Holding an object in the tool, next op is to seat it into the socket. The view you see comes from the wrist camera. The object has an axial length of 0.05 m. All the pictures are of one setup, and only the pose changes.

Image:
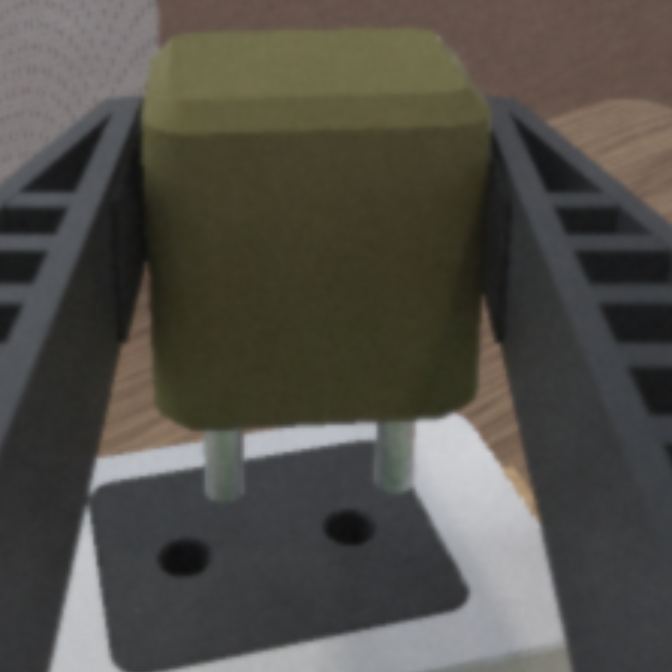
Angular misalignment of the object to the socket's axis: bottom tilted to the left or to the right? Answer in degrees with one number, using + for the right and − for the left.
0
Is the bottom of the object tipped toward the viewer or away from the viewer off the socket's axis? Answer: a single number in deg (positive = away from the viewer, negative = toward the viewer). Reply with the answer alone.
0
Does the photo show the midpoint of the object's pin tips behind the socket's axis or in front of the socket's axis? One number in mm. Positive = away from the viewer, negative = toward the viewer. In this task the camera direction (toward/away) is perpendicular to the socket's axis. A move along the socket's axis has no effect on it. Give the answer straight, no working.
1
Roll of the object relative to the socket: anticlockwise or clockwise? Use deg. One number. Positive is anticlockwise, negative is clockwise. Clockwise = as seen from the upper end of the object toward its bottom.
-10
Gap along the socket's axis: 6 mm

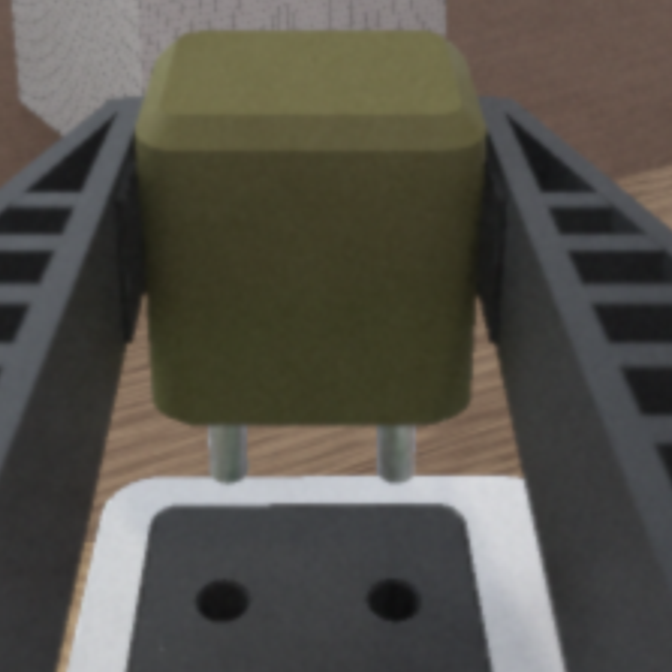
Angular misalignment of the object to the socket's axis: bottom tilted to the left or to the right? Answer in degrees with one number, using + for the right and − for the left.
0
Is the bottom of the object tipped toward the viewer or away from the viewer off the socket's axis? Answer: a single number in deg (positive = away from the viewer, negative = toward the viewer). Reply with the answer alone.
2
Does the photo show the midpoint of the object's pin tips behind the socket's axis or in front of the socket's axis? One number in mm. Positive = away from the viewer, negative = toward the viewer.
8
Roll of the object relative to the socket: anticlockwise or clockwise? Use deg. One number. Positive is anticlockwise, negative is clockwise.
0
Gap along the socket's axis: 10 mm

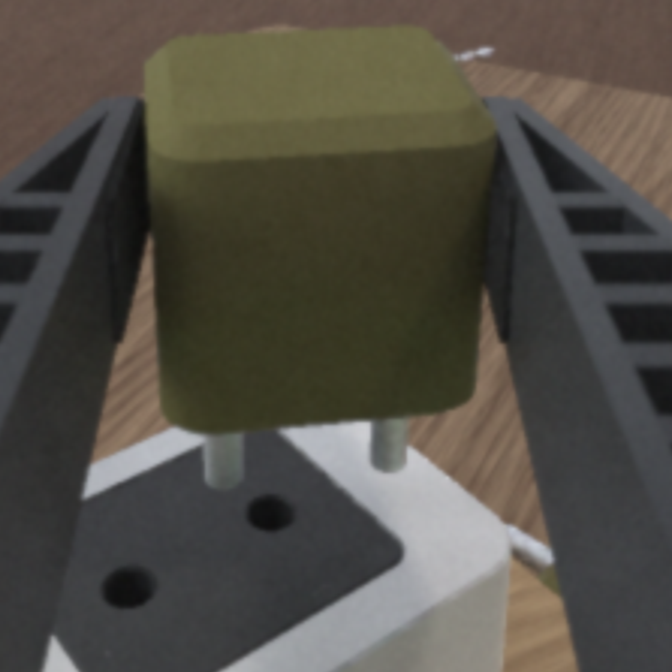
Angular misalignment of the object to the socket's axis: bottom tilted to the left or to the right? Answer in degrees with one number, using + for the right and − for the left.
0
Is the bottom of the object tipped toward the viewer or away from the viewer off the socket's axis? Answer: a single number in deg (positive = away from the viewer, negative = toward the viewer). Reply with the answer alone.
2
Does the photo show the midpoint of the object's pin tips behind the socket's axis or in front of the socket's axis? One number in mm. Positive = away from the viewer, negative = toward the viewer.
3
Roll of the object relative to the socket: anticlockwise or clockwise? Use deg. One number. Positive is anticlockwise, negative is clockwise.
-28
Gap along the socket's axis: 8 mm

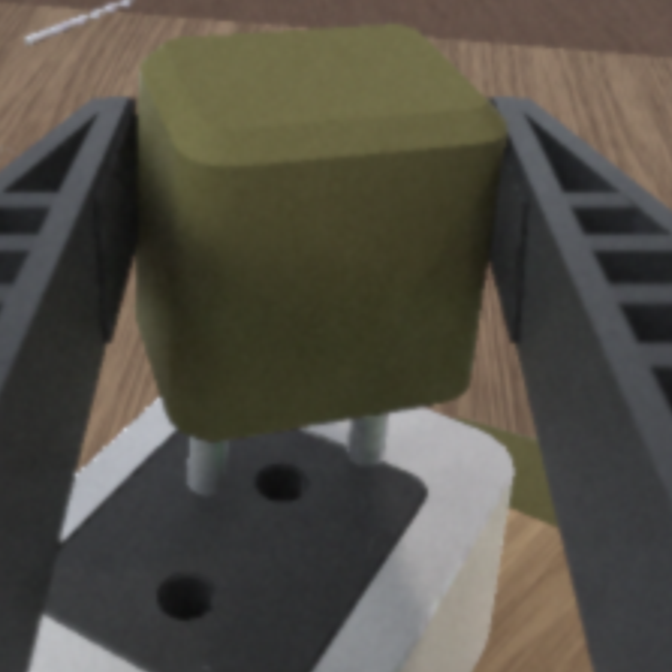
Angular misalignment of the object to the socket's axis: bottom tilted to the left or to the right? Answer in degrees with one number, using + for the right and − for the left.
-1
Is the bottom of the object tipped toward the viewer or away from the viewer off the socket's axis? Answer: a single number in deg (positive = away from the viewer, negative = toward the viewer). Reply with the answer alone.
0
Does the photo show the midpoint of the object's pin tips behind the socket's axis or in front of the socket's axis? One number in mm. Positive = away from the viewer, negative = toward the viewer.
9
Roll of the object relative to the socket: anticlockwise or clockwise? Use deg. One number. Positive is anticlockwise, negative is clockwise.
-43
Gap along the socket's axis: 1 mm

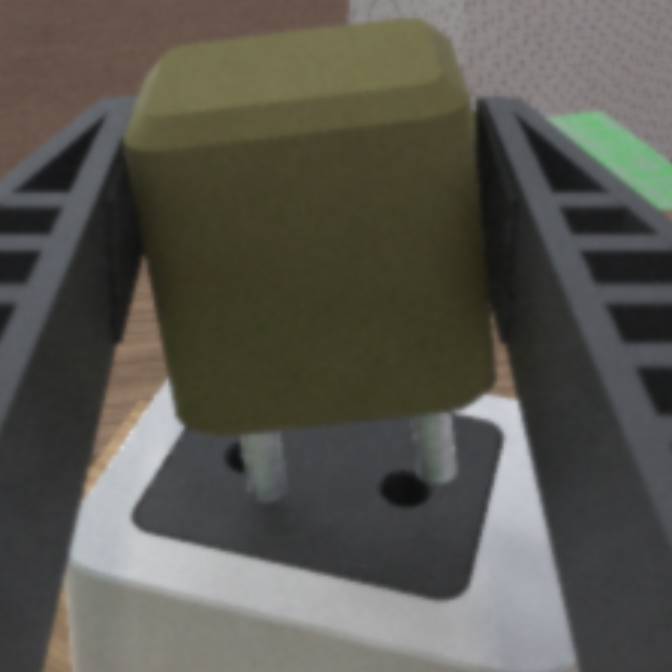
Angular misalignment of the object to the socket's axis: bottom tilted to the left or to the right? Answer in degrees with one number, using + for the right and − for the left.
8
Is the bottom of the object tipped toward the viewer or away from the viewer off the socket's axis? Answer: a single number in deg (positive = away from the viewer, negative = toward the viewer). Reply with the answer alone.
-2
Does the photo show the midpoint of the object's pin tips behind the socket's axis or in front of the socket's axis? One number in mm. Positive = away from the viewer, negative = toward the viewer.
-5
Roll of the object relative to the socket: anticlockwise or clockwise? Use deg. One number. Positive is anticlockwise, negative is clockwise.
17
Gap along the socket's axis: 3 mm

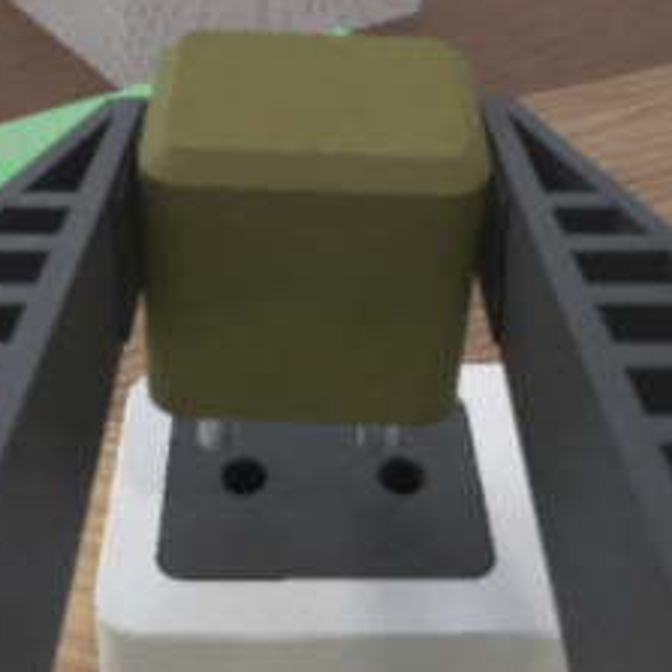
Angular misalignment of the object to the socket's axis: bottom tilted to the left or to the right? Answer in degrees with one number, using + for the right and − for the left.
-2
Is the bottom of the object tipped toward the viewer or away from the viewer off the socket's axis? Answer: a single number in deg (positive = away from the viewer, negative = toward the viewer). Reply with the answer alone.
6
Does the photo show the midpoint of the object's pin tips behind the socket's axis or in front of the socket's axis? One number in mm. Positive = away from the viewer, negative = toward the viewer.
0
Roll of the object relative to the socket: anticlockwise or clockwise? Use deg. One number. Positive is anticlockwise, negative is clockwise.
-1
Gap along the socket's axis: 5 mm
